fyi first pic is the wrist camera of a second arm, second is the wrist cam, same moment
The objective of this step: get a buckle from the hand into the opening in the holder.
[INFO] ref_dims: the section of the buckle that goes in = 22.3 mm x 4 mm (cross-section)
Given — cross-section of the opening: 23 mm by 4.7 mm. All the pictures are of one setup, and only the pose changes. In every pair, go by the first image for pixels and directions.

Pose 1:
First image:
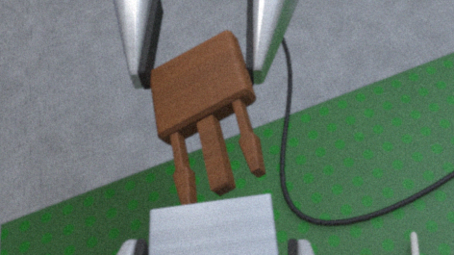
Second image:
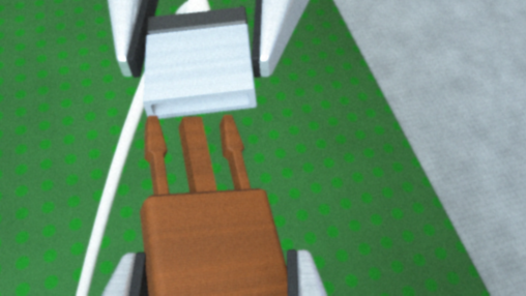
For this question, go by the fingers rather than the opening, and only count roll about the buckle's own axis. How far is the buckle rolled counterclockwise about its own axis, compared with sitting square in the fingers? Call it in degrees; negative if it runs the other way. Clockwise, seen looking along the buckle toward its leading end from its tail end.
-23

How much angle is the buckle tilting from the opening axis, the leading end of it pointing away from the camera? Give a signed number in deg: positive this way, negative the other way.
-1

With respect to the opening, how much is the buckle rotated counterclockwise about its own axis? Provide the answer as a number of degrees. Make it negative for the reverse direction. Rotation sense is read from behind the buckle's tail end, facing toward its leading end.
-24

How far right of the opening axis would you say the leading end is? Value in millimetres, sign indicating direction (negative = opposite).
+2.7
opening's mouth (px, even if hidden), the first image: [212, 209]
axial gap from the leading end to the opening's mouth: 4.0 mm

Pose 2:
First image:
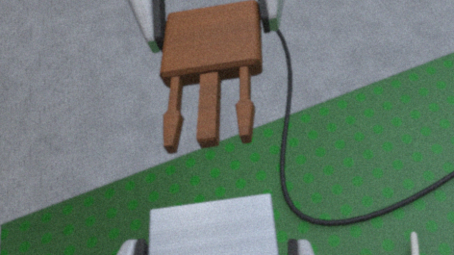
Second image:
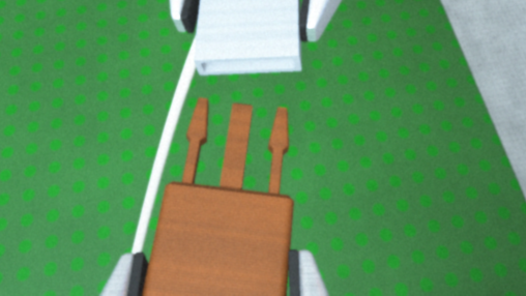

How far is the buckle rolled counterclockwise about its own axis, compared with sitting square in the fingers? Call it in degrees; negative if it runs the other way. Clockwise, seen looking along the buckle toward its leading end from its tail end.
-5

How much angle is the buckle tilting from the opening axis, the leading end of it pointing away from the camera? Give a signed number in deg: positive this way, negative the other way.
+2

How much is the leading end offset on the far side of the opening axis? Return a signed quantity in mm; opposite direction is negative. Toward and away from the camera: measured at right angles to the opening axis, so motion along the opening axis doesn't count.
-4.8

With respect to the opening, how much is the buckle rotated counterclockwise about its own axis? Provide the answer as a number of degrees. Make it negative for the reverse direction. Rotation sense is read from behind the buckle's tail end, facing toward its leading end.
-10

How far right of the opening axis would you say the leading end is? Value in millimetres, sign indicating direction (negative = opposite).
-0.5
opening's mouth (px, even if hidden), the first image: [212, 209]
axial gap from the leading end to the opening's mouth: 13.3 mm

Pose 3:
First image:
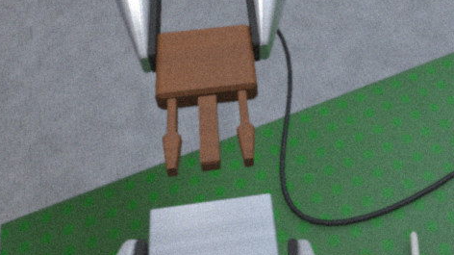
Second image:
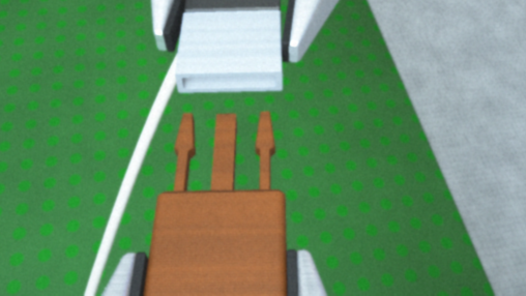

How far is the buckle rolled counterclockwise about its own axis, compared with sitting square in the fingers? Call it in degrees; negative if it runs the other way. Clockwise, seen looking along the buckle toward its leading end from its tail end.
0

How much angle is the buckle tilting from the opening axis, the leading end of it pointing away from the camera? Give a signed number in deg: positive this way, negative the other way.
0

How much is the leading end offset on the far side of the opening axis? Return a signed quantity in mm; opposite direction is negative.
0.0

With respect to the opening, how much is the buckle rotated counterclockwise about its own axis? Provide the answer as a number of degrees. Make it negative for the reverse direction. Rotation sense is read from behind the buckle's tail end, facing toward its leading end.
0

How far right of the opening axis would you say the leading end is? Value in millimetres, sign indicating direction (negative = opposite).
0.0
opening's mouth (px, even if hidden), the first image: [212, 209]
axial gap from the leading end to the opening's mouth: 10.1 mm

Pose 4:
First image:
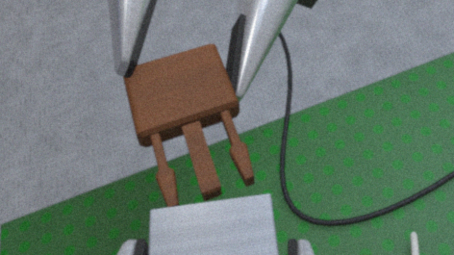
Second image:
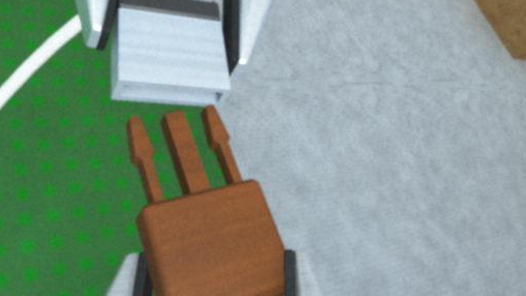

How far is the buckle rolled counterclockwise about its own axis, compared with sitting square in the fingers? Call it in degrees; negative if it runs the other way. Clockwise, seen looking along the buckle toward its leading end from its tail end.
-27

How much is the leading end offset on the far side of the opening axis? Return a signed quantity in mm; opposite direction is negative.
+1.9

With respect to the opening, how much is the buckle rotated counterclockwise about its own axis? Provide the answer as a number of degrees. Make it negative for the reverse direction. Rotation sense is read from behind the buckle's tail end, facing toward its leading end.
0

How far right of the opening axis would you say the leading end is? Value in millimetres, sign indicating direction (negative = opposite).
+0.2
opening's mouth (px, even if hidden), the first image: [212, 209]
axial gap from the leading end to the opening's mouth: 4.2 mm

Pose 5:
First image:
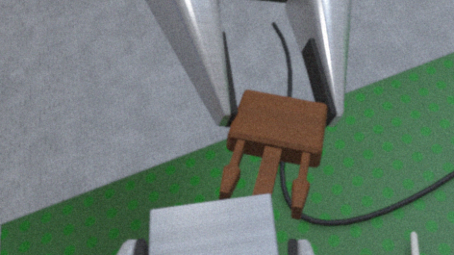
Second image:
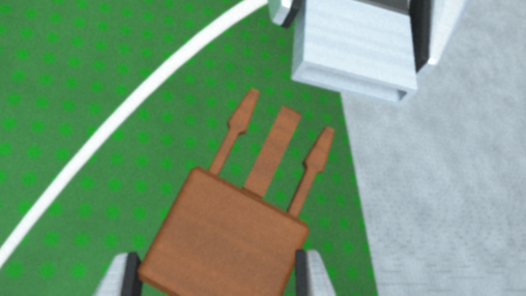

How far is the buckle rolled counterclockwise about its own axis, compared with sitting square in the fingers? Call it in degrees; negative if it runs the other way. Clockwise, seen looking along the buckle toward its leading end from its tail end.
-9

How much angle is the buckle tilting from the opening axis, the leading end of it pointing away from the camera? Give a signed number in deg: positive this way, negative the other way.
-21

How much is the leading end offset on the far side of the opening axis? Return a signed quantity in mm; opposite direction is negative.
+9.3

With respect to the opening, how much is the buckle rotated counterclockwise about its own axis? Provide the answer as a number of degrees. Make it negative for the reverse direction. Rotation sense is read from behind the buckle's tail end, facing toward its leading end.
+7

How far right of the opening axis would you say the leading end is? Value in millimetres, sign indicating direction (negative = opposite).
+10.7
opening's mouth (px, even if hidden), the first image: [212, 209]
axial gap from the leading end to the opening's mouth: 3.8 mm

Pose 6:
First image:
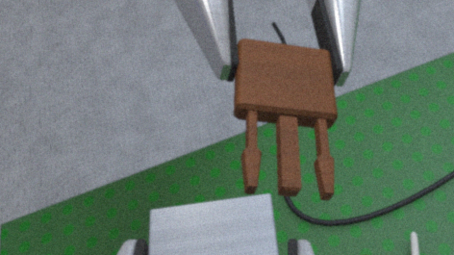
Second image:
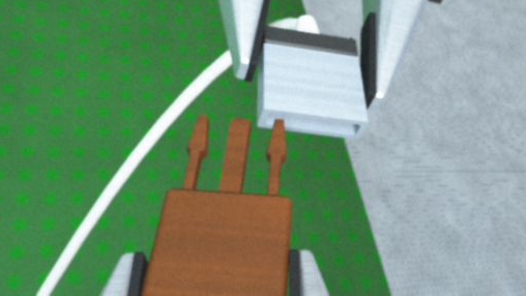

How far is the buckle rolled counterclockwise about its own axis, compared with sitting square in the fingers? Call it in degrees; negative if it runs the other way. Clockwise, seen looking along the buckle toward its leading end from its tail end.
0

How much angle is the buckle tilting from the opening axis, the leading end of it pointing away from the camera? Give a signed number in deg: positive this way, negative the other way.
+1

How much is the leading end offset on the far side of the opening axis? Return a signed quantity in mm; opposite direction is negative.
+0.6

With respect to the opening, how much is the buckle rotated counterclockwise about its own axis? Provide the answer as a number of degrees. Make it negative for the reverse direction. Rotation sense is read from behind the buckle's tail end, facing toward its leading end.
+15

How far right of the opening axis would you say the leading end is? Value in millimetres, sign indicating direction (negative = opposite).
+17.3
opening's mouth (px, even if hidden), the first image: [212, 209]
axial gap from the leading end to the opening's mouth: 1.5 mm
